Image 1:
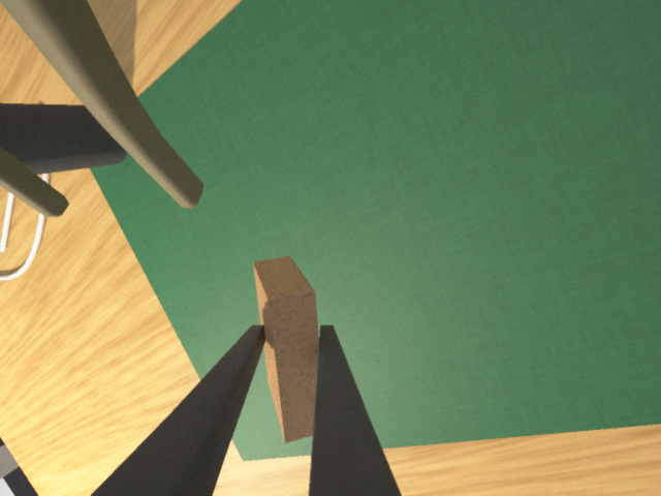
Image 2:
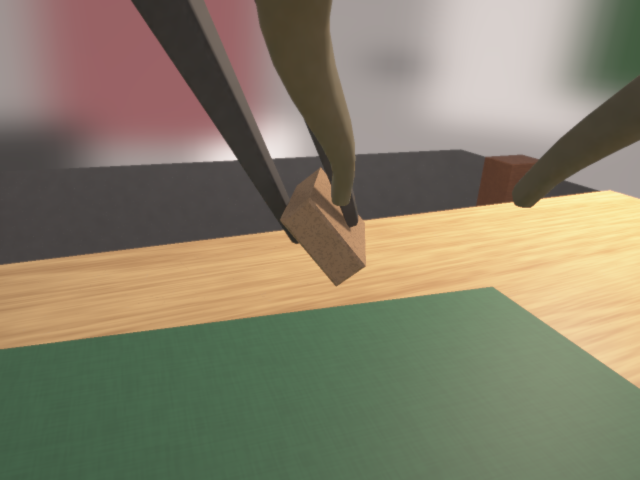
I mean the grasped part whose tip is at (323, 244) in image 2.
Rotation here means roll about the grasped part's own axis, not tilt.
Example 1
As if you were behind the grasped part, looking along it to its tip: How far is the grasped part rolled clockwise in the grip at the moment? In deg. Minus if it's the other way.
18

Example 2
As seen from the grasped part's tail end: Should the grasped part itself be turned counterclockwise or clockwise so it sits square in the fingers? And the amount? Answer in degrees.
Counterclockwise, 18°

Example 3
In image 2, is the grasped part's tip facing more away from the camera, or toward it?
Toward

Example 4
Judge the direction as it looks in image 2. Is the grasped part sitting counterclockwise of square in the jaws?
Yes

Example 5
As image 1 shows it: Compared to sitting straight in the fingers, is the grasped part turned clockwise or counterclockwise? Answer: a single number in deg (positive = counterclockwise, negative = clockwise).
18
